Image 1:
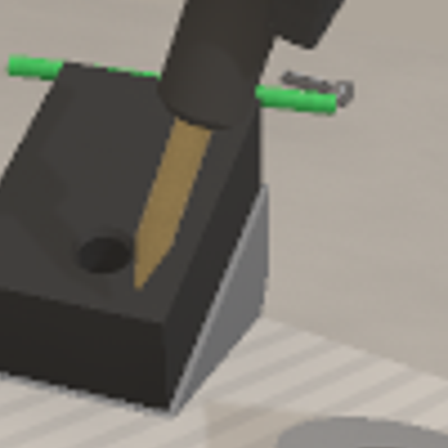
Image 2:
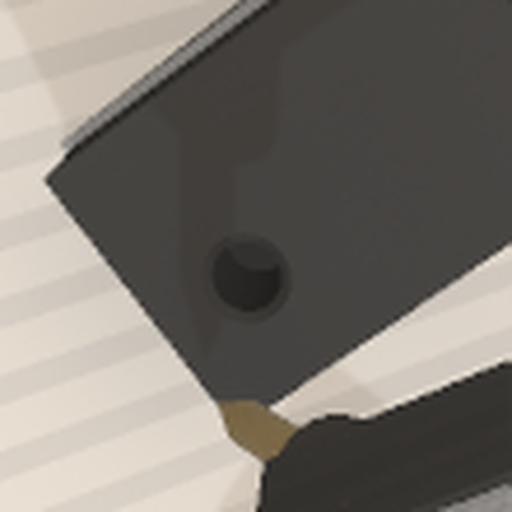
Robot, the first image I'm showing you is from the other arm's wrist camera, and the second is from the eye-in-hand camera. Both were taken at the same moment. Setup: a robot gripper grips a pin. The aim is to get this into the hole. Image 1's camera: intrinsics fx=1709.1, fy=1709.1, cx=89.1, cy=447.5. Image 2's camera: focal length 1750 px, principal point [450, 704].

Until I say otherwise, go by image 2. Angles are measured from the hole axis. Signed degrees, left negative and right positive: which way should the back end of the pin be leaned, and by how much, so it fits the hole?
-24°

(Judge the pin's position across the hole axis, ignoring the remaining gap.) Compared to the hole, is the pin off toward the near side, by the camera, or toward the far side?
Toward the far side, 15 mm.

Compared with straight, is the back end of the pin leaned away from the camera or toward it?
Toward the camera
